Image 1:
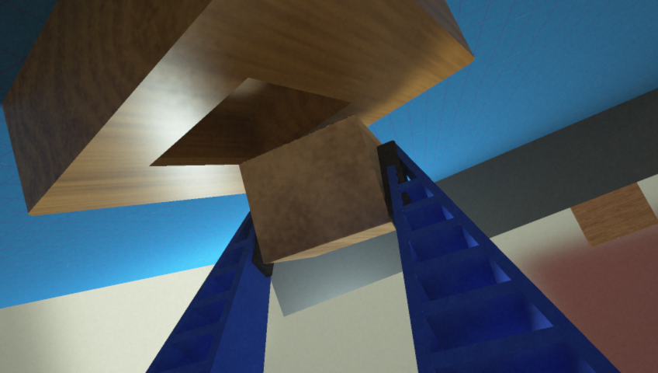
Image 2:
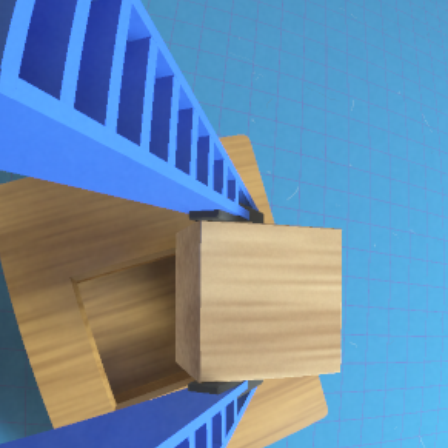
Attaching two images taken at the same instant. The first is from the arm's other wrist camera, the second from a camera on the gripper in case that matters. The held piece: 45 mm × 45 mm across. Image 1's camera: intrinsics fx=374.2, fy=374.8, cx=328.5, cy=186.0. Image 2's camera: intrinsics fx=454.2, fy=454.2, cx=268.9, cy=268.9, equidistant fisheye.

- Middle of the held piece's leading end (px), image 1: (318, 153)
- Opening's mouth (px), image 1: (256, 132)
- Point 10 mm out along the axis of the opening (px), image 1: (266, 159)
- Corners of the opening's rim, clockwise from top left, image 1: (157, 163), (249, 83), (344, 104), (260, 162)
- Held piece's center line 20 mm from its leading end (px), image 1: (332, 201)
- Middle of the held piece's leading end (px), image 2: (236, 297)
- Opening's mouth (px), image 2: (156, 324)
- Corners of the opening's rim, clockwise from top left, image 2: (76, 280), (196, 247), (231, 363), (117, 405)
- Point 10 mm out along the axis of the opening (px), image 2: (162, 325)
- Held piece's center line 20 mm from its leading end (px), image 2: (255, 299)
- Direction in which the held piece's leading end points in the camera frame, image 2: [-0.38, 0.03, 0.92]
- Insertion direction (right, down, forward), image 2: [-0.44, 0.09, 0.89]
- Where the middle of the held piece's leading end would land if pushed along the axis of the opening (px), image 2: (228, 298)
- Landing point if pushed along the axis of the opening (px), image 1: (311, 135)
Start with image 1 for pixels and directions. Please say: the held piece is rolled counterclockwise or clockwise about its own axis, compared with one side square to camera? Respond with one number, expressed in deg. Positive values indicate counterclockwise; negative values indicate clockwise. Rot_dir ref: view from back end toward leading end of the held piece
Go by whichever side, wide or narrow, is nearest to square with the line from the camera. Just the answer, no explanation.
17
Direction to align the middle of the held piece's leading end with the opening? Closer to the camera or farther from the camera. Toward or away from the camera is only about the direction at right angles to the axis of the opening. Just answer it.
Closer
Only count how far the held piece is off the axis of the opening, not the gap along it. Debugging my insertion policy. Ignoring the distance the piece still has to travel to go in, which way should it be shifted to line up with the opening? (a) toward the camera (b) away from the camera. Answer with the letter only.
a
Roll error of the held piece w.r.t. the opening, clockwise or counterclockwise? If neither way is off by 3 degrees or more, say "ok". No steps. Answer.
Clockwise
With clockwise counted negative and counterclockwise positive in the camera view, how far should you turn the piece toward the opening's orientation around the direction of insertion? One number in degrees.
+17°
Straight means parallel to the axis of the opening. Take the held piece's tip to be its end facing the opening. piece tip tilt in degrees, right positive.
5
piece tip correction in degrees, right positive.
-5
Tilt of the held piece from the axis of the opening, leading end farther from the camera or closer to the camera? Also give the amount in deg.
2 degrees farther
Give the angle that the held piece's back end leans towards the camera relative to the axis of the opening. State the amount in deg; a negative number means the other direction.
2
